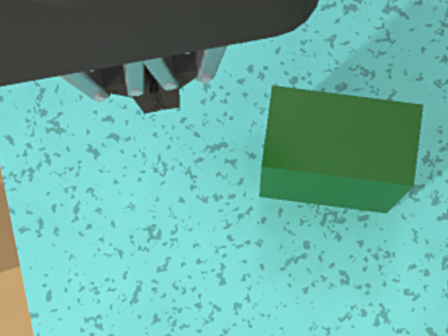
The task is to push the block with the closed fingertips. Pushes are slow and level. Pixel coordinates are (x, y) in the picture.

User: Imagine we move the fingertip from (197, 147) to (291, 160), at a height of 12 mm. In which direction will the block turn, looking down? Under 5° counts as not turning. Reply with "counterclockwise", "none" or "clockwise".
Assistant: none
